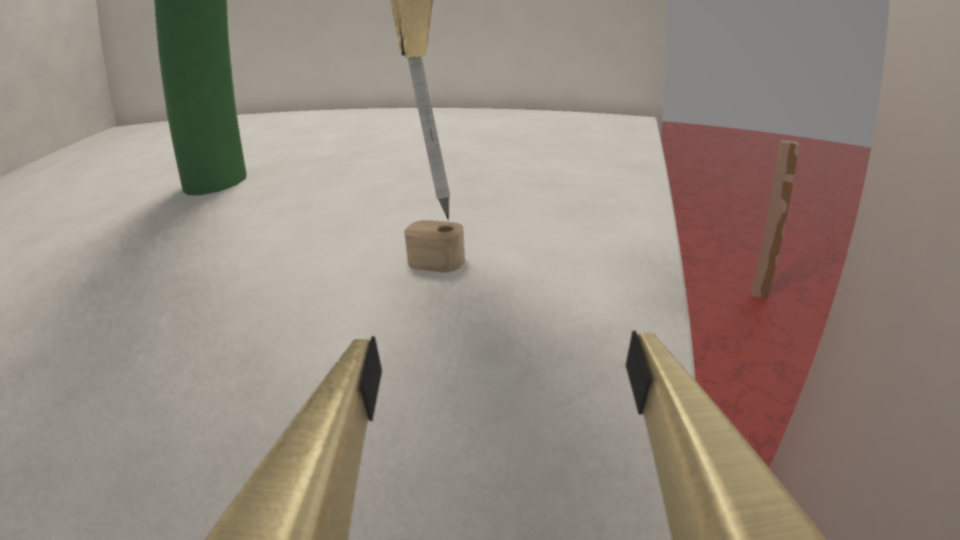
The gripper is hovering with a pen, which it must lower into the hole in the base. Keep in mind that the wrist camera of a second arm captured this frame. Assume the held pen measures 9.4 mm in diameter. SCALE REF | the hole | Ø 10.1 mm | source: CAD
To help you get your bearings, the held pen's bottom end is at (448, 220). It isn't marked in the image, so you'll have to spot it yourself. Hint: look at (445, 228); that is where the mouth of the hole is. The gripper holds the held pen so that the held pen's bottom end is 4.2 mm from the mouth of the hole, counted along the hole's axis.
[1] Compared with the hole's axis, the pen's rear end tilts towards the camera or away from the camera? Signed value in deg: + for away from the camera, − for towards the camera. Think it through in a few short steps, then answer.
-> If it were straight, the pen would be seen about 67° from end-on
It's seen about 87° from end-on
Its rear end leans 87 - 67 = 20° away from the camera, so its lower end points towards the camera
So: 20
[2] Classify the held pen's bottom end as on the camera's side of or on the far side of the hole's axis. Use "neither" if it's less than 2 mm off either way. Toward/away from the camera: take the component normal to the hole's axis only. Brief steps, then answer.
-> Lower end at (448, 220), hole at (445, 228)
Gap along the axis ≈ 4.2 mm
Pushed straight in, it lands at (448, 226)
Its miss has a component of 2.1 px away from the camera
Scale that way ≈ 0.62 px/mm
Offset = 2.1 / 0.62 = 3.4 mm
So: far side
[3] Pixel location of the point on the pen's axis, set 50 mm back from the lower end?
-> (432, 144)
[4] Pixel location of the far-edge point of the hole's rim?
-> (444, 225)
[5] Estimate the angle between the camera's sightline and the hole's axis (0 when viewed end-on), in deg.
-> 66°
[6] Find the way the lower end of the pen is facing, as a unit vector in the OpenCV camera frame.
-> [0.20, 0.97, 0.16]
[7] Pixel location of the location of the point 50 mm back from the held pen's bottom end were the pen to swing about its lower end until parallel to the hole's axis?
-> (443, 145)
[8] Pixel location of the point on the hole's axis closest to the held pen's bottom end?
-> (444, 222)
